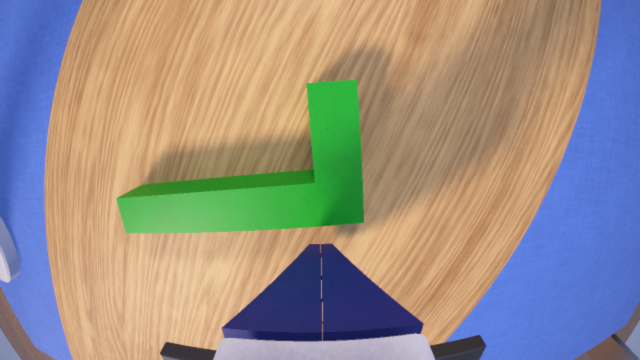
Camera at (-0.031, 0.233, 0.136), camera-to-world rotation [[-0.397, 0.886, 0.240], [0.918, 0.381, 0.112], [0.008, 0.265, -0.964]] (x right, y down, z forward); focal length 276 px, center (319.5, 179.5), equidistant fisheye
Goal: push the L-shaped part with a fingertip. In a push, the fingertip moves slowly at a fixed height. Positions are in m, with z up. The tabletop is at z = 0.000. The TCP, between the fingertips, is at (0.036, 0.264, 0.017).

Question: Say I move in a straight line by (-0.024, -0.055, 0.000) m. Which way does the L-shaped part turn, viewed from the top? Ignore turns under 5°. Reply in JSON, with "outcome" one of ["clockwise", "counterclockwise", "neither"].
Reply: {"outcome": "neither"}
